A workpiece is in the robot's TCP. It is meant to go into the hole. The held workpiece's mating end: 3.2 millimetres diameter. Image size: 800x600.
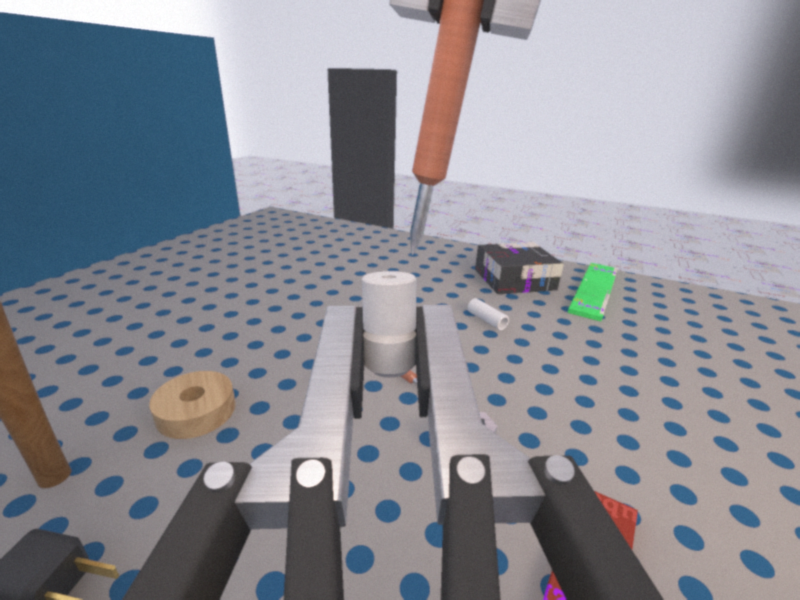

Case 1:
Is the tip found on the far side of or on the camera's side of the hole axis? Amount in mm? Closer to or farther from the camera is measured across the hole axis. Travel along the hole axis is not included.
far side, 0.2 mm
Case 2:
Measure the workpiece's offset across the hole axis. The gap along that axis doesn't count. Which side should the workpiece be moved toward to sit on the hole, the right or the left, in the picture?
left
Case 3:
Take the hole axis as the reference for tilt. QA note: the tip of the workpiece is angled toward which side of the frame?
Left
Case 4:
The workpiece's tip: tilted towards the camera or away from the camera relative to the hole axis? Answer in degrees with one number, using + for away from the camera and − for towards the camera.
9.4
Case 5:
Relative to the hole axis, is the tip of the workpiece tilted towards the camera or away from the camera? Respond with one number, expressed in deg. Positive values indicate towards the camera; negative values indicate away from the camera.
-9.4
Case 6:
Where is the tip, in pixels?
(412, 254)
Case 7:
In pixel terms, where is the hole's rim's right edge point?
(396, 276)
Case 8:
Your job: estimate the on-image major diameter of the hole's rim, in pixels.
15 px
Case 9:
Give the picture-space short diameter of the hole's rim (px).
3 px
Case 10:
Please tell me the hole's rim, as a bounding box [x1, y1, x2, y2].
[381, 275, 396, 278]
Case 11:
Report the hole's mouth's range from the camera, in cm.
10.0 cm
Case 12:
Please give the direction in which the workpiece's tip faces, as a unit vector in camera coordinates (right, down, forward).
[-0.18, 0.89, 0.42]
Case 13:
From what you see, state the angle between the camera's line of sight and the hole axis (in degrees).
77.3°
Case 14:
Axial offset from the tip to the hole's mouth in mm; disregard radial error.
5.4 mm
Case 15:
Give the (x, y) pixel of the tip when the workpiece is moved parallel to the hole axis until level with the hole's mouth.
(412, 276)
